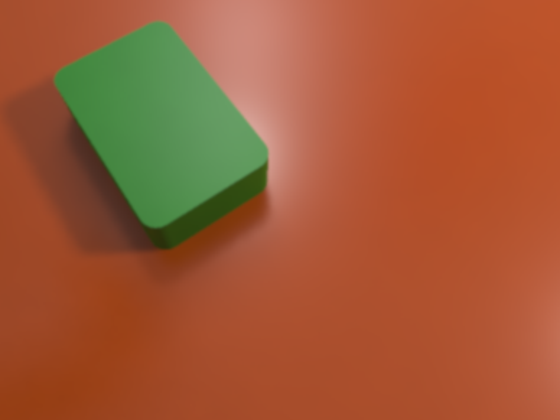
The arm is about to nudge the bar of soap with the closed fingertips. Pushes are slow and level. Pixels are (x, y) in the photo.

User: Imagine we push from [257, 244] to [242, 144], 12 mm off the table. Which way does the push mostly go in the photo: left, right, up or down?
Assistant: up

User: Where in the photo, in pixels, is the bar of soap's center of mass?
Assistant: [161, 130]

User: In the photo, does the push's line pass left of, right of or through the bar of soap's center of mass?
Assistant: Right of it

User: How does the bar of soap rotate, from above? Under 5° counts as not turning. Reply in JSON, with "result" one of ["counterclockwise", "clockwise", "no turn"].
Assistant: {"result": "counterclockwise"}
